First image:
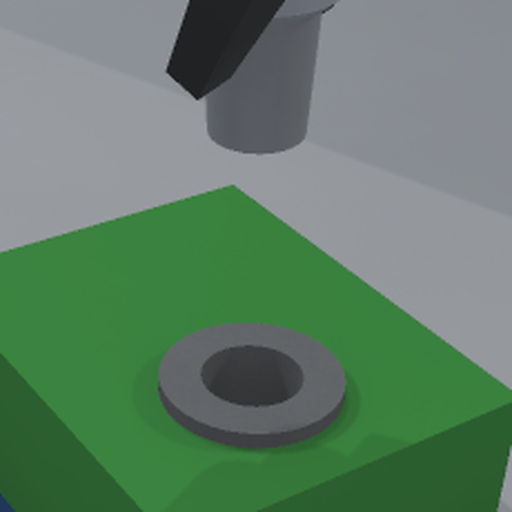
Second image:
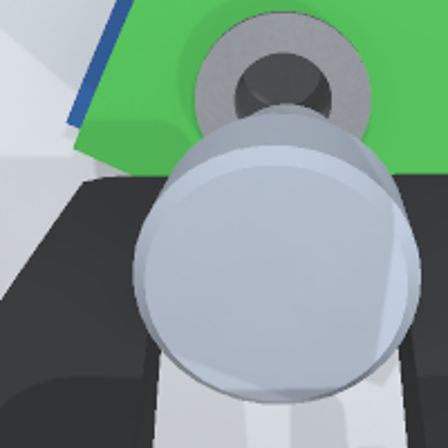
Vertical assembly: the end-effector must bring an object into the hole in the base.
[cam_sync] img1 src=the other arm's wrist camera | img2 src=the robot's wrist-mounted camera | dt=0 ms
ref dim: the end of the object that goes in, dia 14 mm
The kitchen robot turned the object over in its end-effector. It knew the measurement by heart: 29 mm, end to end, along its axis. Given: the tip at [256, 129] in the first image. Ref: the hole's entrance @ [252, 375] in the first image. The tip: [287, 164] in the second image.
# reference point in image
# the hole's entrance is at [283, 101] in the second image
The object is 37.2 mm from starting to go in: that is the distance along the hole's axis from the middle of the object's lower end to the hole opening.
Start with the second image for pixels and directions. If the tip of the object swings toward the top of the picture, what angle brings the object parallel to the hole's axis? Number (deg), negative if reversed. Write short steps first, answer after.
Tip at [287, 164]
20 mm back along its center line: [280, 241]
If it were straight, that would be at [290, 241]
The difference has a component of 0.0 px toward the bottom of the picture
At about 12.07 px/mm, that's 0.0 / 12.07 = 0.0 mm
Its rear end leans asin(0.0 / 20) = 0° that way
Answer: 0
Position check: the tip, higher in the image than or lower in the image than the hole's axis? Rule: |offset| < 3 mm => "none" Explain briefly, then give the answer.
Tip at [287, 164], hole at [283, 101]
Gap along the axis ≈ 37.2 mm
Pushed straight in, it lands at [283, 89]
Its miss has a component of 11.3 px toward the top of the picture
Scale that way ≈ 6.65 px/mm
Offset = 11.3 / 6.65 = 1.7 mm
Answer: none
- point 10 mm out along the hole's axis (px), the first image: [256, 315]
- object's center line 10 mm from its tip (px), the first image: [259, 54]
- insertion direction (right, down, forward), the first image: [-0.02, 0.81, 0.59]
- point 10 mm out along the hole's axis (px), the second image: [283, 117]
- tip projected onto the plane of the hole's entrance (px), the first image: [242, 370]
